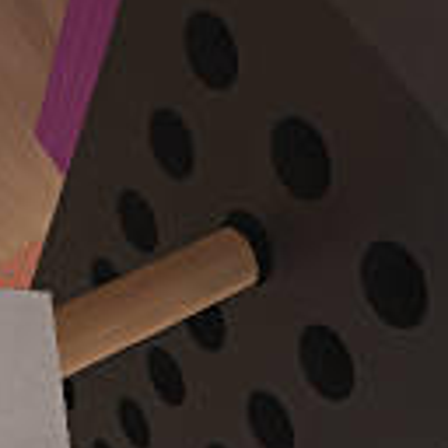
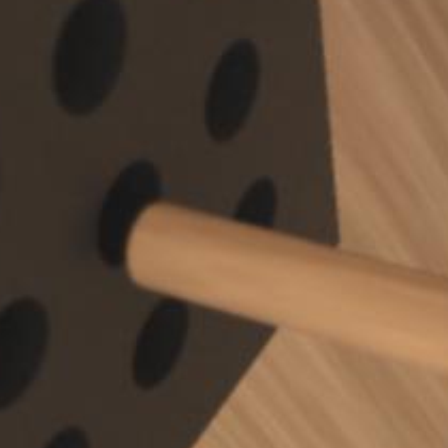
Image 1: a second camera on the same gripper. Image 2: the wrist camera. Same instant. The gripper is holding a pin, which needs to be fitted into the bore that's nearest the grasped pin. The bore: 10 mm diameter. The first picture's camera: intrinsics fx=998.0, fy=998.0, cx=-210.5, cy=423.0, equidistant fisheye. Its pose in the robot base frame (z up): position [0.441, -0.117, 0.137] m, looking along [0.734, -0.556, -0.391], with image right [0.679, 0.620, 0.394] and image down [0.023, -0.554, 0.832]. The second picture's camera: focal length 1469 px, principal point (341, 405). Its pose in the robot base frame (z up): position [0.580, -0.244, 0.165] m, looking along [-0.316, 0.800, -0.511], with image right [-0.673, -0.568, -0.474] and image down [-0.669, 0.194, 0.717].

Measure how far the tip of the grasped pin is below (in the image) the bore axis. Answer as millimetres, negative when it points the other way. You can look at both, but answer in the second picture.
+1.8

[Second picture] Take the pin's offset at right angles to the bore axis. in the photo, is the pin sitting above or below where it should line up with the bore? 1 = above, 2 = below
2

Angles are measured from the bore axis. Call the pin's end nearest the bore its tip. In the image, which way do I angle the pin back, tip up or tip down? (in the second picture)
Tip up

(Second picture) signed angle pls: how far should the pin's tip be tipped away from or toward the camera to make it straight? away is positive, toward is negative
-6°

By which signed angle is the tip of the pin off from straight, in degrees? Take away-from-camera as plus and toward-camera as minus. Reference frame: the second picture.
+6°
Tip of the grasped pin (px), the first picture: (238, 256)
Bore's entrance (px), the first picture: (247, 247)
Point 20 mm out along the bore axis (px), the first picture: (121, 298)
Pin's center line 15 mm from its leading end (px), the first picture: (139, 304)
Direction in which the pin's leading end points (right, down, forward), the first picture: [0.91, -0.42, 0.03]
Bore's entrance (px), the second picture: (129, 213)
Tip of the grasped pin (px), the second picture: (154, 245)
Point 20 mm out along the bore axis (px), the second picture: (329, 286)
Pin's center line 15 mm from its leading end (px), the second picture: (300, 285)
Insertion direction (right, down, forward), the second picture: [-0.88, -0.35, 0.33]
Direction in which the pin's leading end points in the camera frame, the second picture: [-0.86, -0.27, 0.43]
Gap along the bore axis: 3.1 mm
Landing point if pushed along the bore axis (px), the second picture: (124, 233)
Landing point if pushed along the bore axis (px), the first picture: (256, 249)

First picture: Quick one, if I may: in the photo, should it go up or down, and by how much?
Up, 0.6 mm

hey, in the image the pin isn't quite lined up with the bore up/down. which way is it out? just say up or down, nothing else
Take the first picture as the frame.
down
